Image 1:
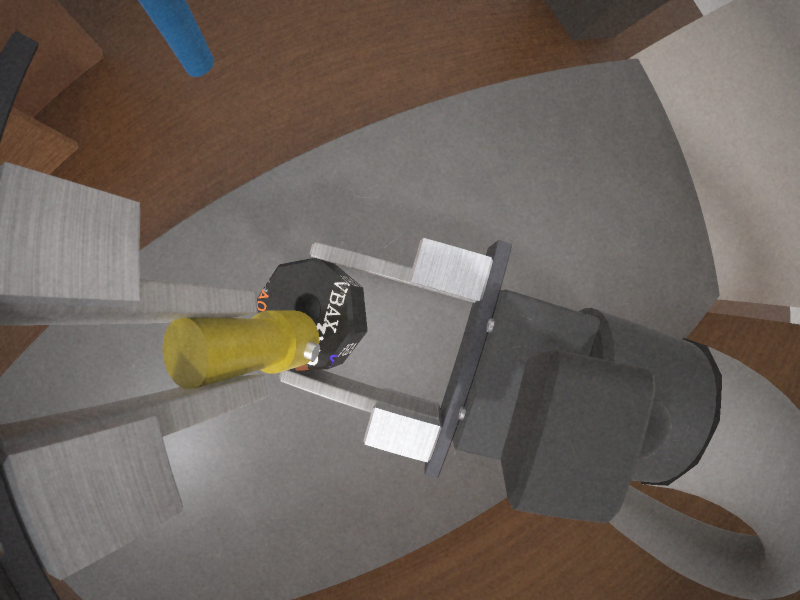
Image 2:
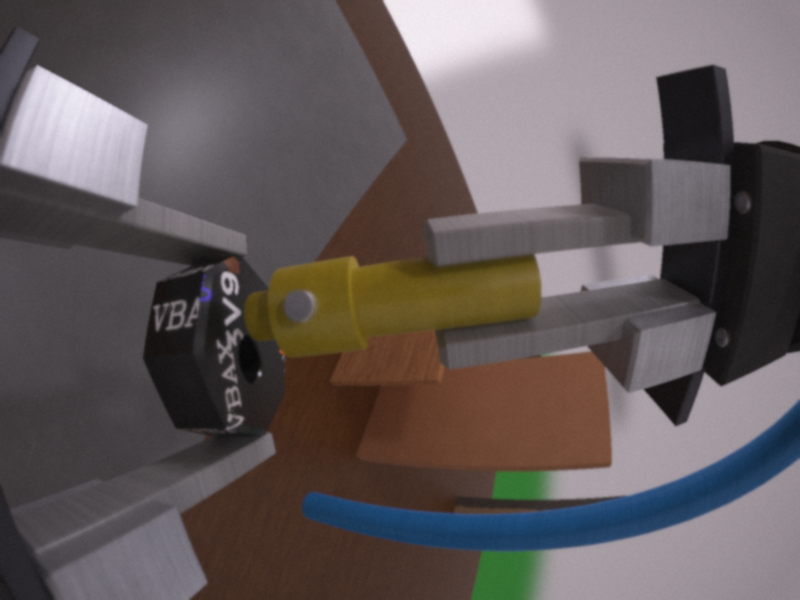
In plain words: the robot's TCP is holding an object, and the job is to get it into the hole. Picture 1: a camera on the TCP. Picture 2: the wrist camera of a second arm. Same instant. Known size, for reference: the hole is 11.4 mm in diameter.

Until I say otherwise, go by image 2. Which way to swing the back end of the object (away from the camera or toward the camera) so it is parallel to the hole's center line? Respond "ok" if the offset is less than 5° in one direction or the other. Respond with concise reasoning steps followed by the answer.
Tip at (255, 317)
50 mm back along its center line: (481, 286)
If it were straight, that would be at (479, 283)
The difference has a component of 1.4 px toward the camera
At about 1.02 px/mm, that's 1.4 / 1.02 = 1.4 mm
Its back end leans asin(1.4 / 50) = 2° that way, so its tip points away from the camera
=> ok
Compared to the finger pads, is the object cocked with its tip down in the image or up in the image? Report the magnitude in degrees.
0°
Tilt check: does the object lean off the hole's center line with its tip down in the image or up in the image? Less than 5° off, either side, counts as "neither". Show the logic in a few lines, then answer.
Tip at (255, 317)
50 mm back along its center line: (481, 286)
If it were straight, that would be at (479, 283)
The difference has a component of 3.5 px down in the image
At about 4.75 px/mm, that's 3.5 / 4.75 = 0.7 mm
Its back end leans asin(0.7 / 50) = 1° that way, so its tip points up in the image
=> neither
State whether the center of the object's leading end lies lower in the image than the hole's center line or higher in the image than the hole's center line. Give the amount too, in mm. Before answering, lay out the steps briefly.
Tip at (255, 317), hole at (250, 359)
Gap along the axis ≈ 5.3 mm
Pushed straight in, it lands at (236, 320)
Its miss has a component of 40.6 px up in the image
Scale that way ≈ 4.23 px/mm
Offset = 40.6 / 4.23 = 9.6 mm
=> Higher, 9.6 mm
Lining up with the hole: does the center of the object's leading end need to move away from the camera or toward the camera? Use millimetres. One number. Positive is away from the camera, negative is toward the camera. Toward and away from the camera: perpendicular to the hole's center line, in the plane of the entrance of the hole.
4.8
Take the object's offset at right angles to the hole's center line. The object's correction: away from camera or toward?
Away from the camera.
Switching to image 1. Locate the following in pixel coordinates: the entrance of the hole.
(306, 308)
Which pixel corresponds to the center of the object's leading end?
(305, 337)
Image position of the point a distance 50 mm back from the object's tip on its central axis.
(213, 349)
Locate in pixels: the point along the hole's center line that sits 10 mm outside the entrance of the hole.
(293, 308)
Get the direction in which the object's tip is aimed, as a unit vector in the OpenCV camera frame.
[0.21, 0.03, 0.98]
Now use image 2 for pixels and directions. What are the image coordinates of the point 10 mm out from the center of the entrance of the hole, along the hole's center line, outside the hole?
(287, 354)
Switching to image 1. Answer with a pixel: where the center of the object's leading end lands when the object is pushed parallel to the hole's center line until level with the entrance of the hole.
(311, 336)
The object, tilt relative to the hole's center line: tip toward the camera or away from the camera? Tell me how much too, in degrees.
Away, 2°
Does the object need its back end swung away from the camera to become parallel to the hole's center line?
Yes
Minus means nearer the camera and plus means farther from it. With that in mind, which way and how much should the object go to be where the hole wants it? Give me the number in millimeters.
+1.2 mm
